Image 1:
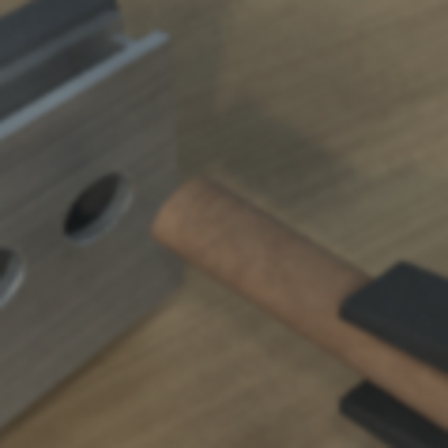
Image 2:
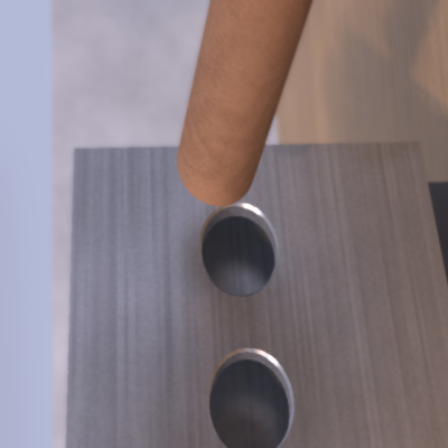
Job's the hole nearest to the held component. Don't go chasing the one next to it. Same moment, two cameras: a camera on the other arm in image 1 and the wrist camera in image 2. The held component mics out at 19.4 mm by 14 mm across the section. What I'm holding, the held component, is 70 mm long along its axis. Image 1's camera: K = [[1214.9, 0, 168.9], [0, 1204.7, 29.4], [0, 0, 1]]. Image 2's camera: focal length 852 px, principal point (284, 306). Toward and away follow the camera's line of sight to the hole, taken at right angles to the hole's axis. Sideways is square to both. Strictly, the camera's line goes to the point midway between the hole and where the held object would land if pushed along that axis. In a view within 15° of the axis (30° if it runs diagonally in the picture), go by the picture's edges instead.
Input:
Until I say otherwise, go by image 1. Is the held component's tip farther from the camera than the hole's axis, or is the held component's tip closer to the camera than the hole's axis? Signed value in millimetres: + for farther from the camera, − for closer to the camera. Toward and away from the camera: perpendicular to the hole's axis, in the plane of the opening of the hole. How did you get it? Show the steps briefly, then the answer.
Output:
Image 1: tip at (180, 207), hole at (99, 208)
Image 2: tip at (216, 163), hole at (239, 248)
Let g be the gap along the axis, d the offset away from image 1's camera, and s the offset downward in image 1
s ≈ -8.6 mm
In image 1 it looks 14.4 mm out along the axis: 0.81 g + 0.59 d + 0.01 s = 14.4
In image 2 it looks -5.1 mm across the axis (right is positive): 0.69 d + 0.73 s = -5.1
Solving: g = 16.6 mm, d = 1.7 mm
=> 1.7
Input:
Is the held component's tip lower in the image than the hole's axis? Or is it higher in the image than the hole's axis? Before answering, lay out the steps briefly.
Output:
Tip at (180, 207), hole at (99, 208)
Gap along the axis ≈ 16.7 mm
Pushed straight in, it lands at (123, 175)
Its miss has a component of 40.4 px up in the image
Scale that way ≈ 4.7 px/mm
Offset = 40.4 / 4.7 = 8.6 mm
=> higher
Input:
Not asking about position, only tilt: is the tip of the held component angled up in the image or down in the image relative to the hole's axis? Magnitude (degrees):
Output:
up, 2°
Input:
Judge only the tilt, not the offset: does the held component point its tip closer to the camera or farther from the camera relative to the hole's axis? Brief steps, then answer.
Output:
Tip at (180, 207)
30 mm back along its center line: (301, 283)
If it were straight, that would be at (296, 272)
The difference has a component of 13.1 px farther from the camera
At about 2.33 px/mm, that's 13.1 / 2.33 = 5.6 mm
Its back end leans asin(5.6 / 30) = 11° that way, so its tip points closer to the camera
=> closer
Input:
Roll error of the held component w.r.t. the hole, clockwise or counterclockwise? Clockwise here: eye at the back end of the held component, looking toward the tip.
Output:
clockwise
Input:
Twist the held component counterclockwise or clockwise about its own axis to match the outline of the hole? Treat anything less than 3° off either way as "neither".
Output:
counterclockwise
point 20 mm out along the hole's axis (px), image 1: (167, 248)
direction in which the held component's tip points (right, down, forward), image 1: [-0.78, -0.43, 0.45]
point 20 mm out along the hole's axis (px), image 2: (243, 188)
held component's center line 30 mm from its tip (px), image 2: (252, 28)
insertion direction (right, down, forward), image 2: [-0.08, 0.45, 0.89]
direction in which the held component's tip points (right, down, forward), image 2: [-0.25, 0.53, 0.81]
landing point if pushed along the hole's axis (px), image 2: (215, 214)
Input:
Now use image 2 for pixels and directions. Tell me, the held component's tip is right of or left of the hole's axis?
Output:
left
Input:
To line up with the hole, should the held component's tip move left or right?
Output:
right
